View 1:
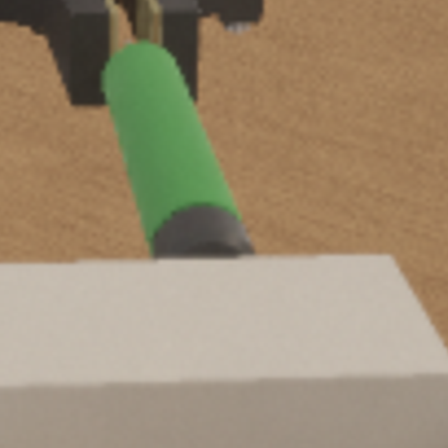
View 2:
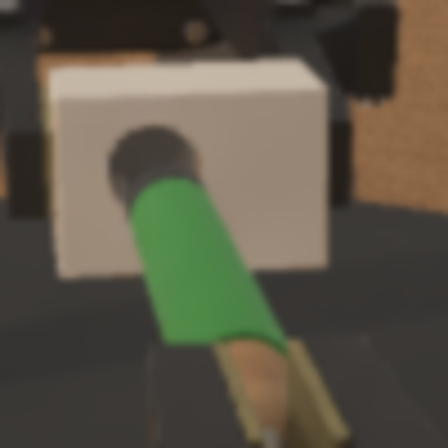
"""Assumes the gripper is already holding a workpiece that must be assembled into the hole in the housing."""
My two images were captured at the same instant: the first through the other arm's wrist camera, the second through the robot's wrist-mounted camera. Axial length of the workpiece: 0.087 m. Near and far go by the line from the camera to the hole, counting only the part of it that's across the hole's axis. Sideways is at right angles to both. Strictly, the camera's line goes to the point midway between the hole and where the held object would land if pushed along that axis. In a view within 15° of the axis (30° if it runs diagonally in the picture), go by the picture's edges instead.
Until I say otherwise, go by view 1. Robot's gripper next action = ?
It's lined up and straight, so guide it straight in.
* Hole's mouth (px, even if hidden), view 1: (239, 360)
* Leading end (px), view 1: (211, 280)
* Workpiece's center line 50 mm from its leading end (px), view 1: (156, 124)
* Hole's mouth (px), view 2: (153, 170)
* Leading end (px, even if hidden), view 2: (166, 204)
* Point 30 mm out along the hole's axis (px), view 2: (175, 224)
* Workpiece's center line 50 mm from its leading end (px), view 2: (215, 324)
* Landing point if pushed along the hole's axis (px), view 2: (153, 171)
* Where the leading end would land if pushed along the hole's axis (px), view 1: (239, 362)
